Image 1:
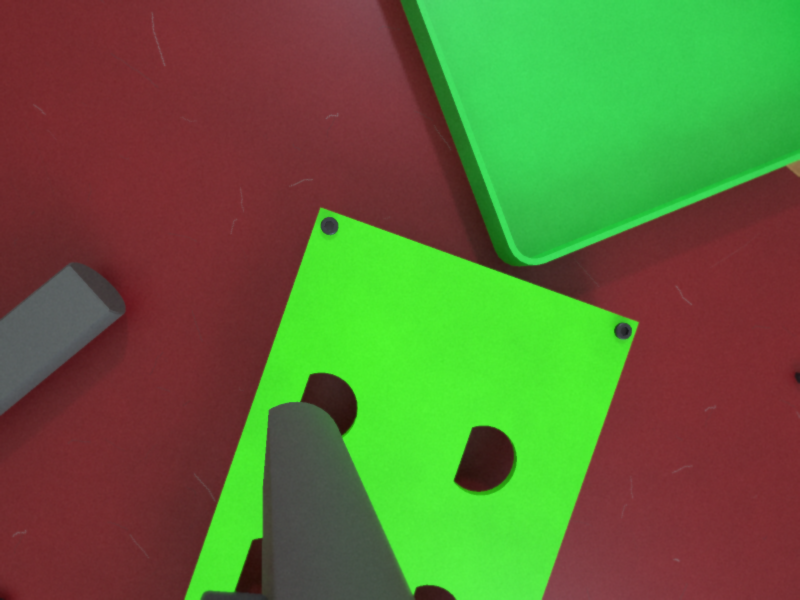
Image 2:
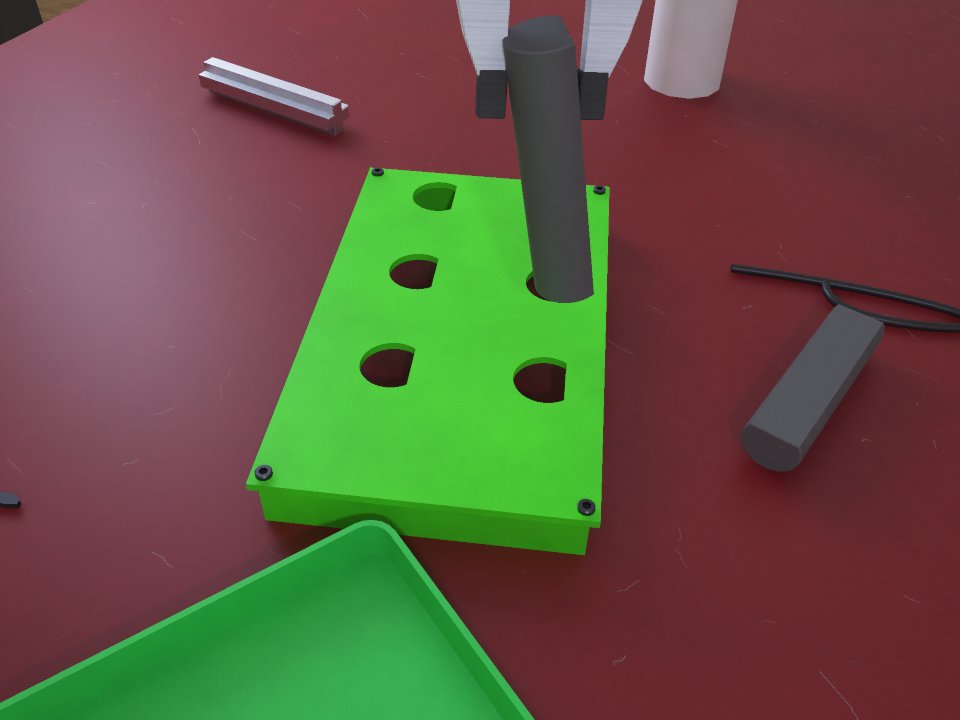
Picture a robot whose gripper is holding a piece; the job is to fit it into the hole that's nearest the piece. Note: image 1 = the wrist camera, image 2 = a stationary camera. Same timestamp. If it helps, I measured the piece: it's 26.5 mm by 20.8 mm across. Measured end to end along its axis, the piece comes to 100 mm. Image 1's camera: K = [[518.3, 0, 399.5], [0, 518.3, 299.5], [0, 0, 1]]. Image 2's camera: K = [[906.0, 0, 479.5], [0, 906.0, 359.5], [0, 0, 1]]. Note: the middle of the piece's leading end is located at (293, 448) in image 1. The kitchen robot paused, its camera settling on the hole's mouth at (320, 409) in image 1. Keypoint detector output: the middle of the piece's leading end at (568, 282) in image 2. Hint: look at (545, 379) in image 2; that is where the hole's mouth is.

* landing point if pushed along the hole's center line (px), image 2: (557, 382)
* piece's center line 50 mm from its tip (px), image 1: (308, 541)
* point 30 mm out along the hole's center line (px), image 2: (550, 326)
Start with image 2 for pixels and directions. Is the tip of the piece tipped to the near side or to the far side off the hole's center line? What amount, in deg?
far side, 1°
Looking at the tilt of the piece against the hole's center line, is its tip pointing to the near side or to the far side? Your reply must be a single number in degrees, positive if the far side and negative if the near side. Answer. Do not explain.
1
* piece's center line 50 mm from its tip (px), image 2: (557, 170)
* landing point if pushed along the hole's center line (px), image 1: (309, 401)
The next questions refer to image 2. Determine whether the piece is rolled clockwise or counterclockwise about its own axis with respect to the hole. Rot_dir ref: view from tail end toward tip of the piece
counterclockwise
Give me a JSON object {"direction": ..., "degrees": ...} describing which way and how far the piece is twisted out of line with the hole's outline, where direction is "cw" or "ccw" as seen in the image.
{"direction": "ccw", "degrees": 14}
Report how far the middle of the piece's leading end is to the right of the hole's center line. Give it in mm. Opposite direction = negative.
5.2
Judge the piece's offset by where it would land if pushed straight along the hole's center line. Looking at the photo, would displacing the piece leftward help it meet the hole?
Yes
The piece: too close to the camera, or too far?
Too close
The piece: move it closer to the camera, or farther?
Farther
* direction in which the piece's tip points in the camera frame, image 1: [-0.25, -0.07, 0.96]
